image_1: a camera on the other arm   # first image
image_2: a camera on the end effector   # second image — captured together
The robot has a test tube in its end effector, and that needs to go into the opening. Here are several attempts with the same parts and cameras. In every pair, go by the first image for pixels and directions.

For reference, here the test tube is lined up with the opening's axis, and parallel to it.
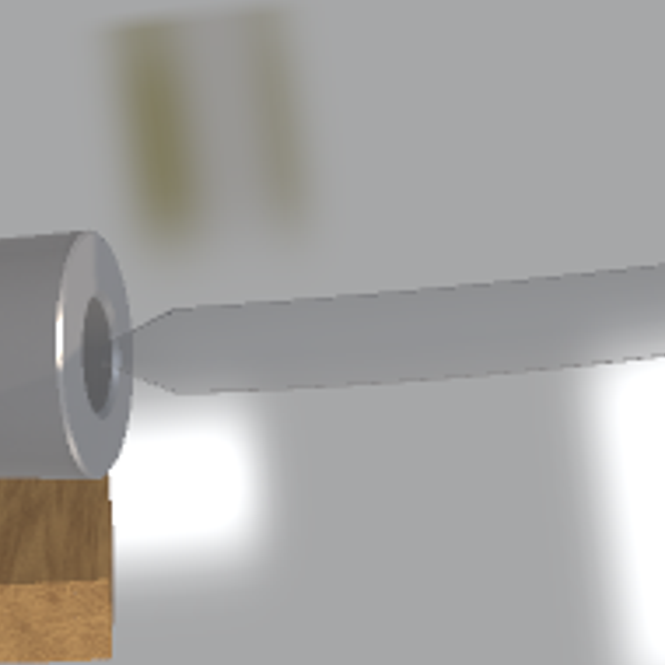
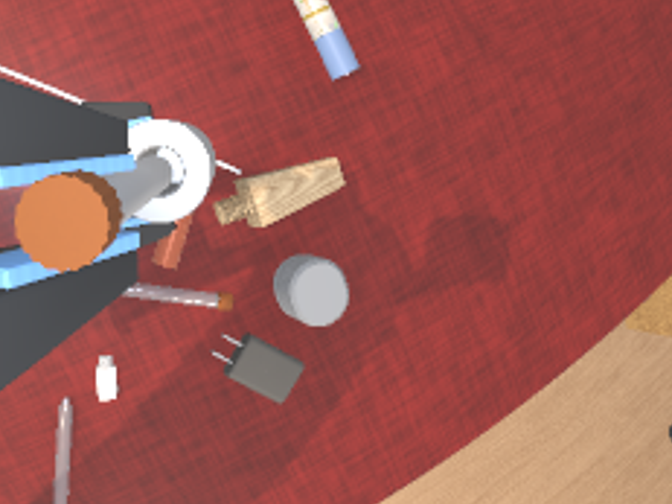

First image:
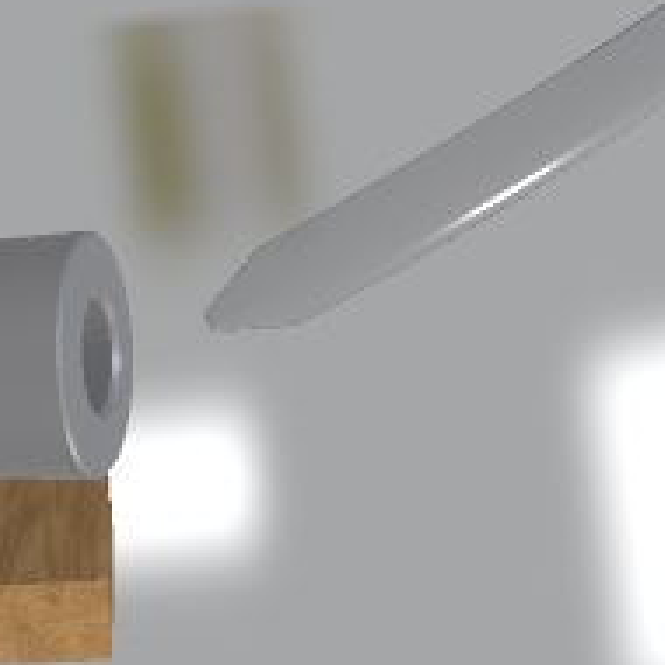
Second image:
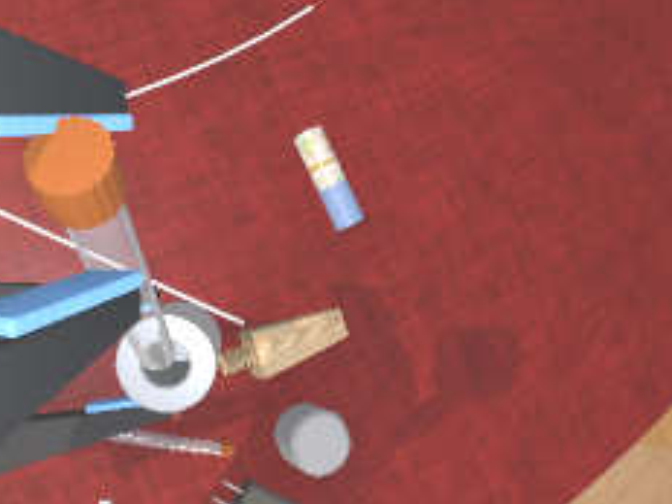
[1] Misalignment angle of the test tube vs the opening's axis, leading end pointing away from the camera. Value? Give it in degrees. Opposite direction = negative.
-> -2

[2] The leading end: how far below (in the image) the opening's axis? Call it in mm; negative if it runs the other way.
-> -2.9

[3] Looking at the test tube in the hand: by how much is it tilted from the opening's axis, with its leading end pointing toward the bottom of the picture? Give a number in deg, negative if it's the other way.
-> 23

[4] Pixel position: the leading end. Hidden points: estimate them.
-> (208, 321)

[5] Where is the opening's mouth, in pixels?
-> (102, 354)

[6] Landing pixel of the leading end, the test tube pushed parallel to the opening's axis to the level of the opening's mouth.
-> (102, 328)

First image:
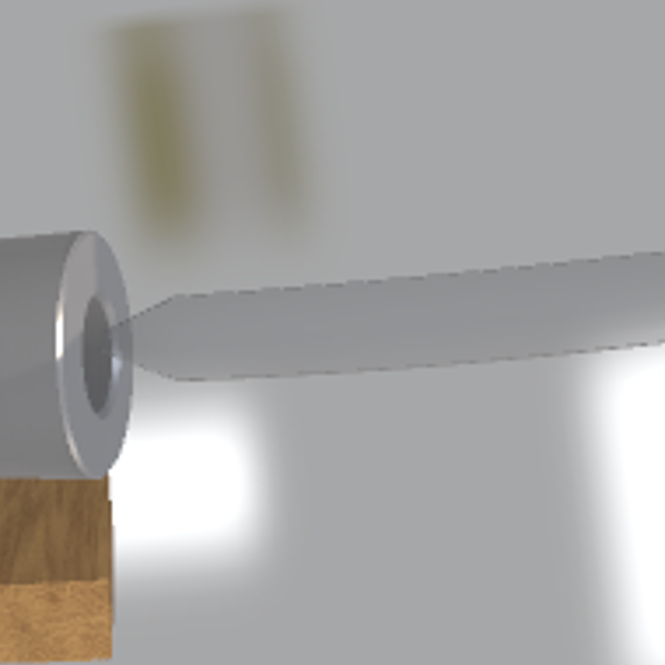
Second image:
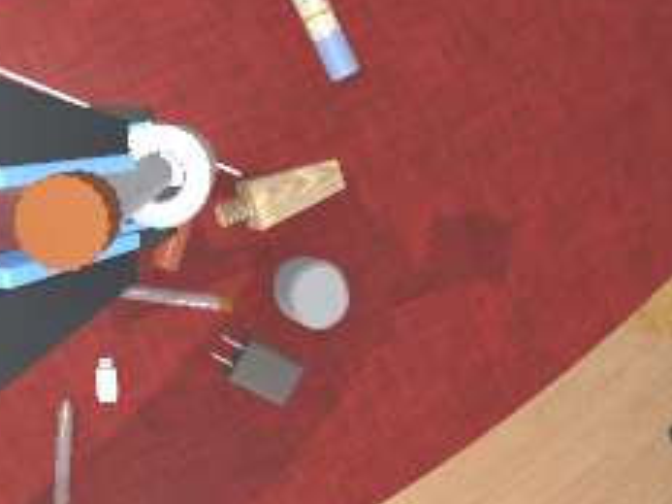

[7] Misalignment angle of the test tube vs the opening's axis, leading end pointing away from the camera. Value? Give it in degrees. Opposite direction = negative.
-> 0

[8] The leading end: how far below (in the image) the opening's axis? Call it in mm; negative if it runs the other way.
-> -1.3

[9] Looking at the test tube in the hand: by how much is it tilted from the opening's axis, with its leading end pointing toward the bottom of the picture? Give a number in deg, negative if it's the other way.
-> 0

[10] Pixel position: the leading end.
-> (103, 342)

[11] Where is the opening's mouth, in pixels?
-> (102, 354)

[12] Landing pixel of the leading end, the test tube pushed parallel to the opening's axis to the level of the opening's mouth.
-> (102, 342)

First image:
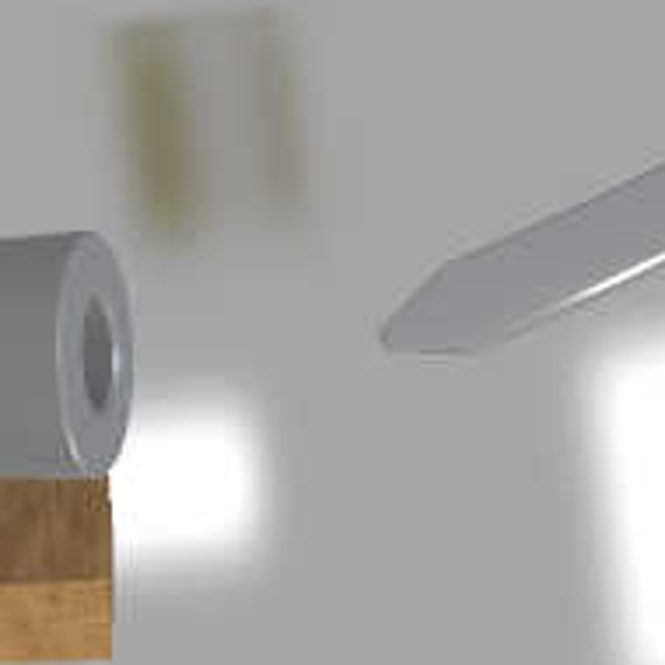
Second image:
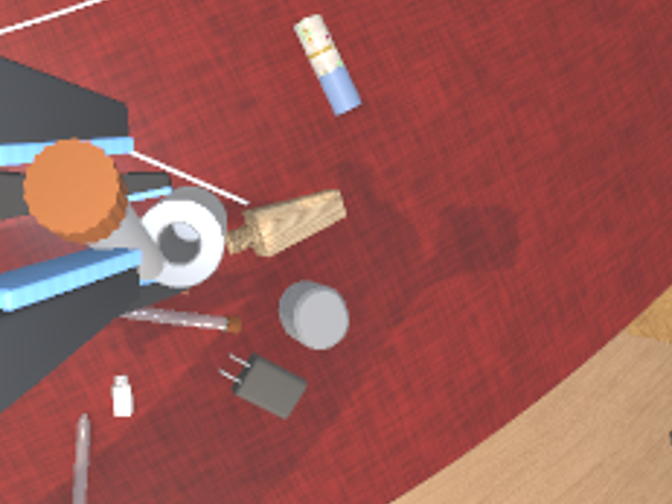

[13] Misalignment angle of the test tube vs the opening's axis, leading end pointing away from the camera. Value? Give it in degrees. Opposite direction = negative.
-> -4

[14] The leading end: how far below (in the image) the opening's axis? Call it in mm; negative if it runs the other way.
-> 0.2

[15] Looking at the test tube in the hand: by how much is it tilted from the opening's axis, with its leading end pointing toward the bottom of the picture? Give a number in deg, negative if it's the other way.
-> 16

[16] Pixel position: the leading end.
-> (382, 340)

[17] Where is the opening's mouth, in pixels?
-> (102, 354)

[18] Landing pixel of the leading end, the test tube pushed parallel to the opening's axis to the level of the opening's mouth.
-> (89, 357)

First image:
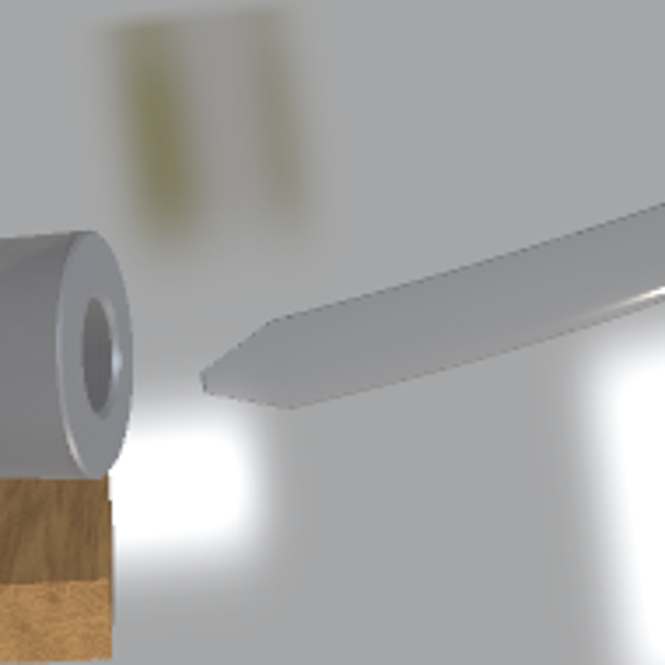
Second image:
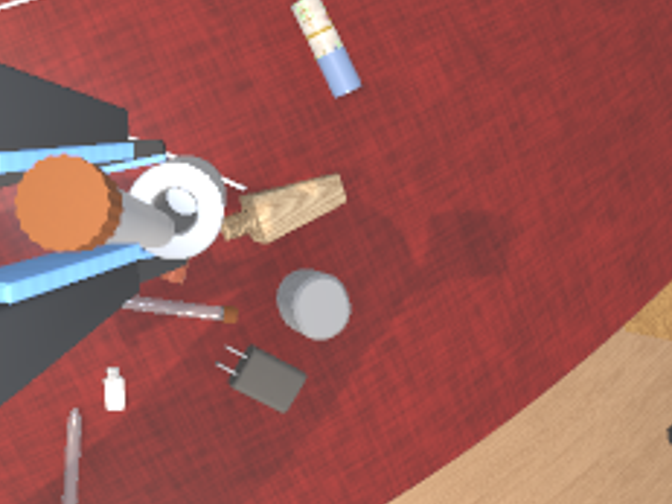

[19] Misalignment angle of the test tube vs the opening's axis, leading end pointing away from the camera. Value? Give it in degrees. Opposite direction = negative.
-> 0

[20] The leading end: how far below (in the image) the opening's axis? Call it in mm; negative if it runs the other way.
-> 3.4

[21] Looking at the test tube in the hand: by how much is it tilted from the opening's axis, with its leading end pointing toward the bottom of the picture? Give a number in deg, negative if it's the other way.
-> 10

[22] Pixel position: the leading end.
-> (203, 382)

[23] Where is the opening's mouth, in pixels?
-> (102, 354)

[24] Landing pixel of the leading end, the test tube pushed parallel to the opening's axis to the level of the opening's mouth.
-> (95, 386)
